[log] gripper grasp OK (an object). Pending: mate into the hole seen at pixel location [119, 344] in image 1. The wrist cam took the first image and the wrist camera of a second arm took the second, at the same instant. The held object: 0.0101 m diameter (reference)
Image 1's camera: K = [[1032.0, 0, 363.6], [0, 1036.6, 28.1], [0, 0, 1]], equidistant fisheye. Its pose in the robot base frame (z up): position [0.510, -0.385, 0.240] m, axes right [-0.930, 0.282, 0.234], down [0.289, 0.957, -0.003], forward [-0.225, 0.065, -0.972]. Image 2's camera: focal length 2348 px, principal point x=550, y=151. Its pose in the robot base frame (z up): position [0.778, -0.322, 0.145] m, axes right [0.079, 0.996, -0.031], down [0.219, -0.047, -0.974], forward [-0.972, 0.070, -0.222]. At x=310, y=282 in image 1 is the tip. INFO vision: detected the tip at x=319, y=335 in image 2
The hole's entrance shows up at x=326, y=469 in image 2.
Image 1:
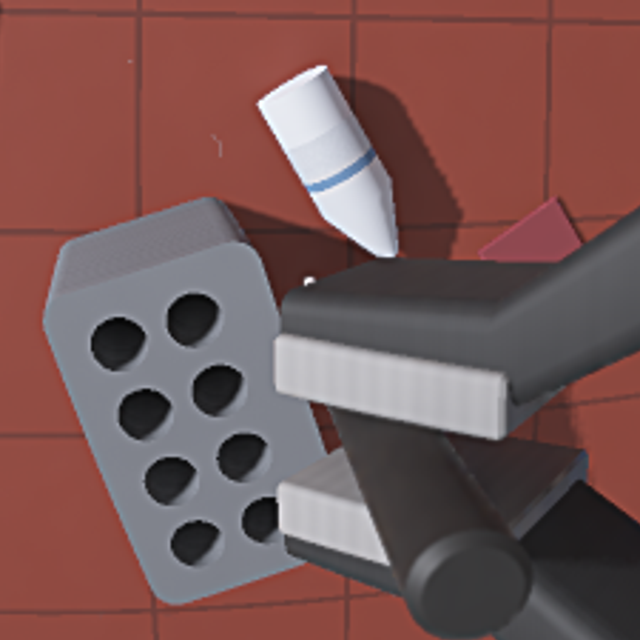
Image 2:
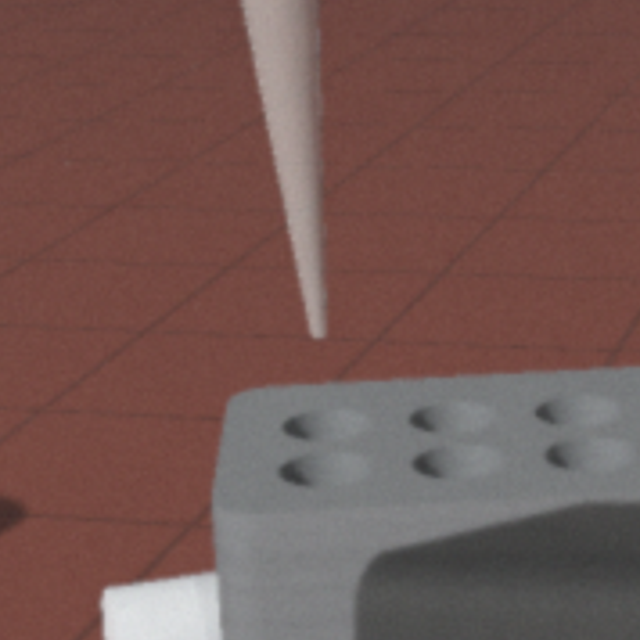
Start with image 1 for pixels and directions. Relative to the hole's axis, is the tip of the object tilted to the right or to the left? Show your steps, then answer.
Tip at x=310, y=282
50 mm back along its center line: x=347, y=356
If it were straight, that would be at x=376, y=365
The difference has a component of 24.6 px to the left
At about 7.22 px/mm, that's 24.6 / 7.22 = 3.4 mm
Its back end leans asin(3.4 / 50) = 4° that way, so its tip points to the right
So: right
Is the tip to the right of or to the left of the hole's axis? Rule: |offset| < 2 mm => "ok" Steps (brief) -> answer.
Tip at x=310, y=282, hole at x=119, y=344
Gap along the axis ≈ 4.2 mm
Pushed straight in, it lands at x=305, y=277
Its miss has a component of 199.3 px to the right
Scale that way ≈ 5.34 px/mm
Offset = 199.3 / 5.34 = 37.3 mm
So: right
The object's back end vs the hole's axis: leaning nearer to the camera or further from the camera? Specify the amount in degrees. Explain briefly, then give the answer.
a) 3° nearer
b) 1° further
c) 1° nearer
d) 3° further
Tip at x=310, y=282
50 mm back along its center line: x=347, y=356
If it were straight, that would be at x=376, y=365
The difference has a component of 18.5 px nearer to the camera
At about 6.71 px/mm, that's 18.5 / 6.71 = 2.8 mm
Its back end leans asin(2.8 / 50) = 3° that way, so its tip points further from the camera
So: a
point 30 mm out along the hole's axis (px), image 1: x=120, y=400
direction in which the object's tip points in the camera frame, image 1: [-0.15, 0.04, 0.99]
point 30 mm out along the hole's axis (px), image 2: x=311, y=208
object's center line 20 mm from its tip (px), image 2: x=302, y=185
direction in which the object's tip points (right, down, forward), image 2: [0.08, 0.95, 0.29]
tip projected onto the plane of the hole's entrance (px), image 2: x=321, y=366
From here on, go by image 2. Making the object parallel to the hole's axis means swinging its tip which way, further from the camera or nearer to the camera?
nearer
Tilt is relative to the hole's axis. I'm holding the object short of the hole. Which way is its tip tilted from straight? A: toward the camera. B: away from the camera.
B
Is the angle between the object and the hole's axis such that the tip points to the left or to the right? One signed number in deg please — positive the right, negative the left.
+3
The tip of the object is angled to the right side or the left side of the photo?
It is angled to the right side.
